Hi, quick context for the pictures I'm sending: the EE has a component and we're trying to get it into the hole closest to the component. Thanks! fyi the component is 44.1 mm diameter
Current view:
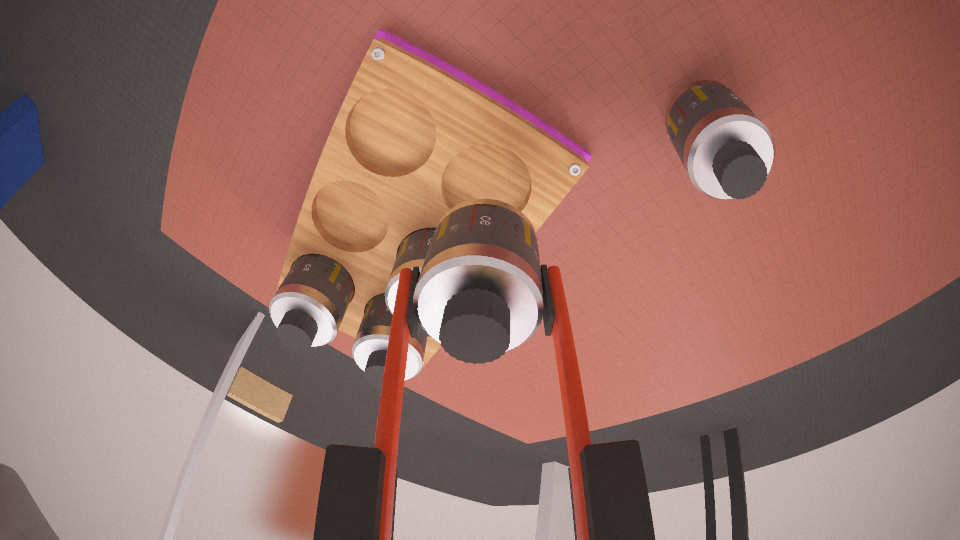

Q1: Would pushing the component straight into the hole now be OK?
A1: Not yet. Swing the component's back end 3° to the right, pivoting on its leading end. Move the component 7 mm toward the viewer. Then guide it straight in.
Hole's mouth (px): [486, 187]
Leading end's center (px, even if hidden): [485, 243]
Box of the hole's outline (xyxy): [441, 144, 531, 226]
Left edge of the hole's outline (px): [441, 185]
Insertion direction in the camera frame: [0.03, -0.60, 0.80]
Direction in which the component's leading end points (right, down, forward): [0.07, -0.58, 0.81]
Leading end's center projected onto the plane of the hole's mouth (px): [487, 198]
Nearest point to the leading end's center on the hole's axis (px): [484, 230]
